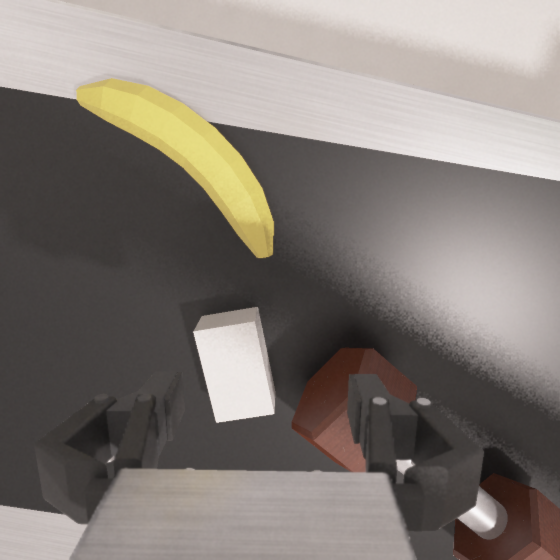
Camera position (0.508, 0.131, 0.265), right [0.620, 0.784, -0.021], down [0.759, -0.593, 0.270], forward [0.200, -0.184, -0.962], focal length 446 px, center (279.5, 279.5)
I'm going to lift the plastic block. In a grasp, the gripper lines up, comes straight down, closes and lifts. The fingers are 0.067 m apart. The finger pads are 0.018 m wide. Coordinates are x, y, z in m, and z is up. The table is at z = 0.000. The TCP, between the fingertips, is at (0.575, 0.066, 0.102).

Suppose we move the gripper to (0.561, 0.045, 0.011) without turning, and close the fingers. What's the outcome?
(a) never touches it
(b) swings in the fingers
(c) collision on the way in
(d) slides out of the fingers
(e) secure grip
e
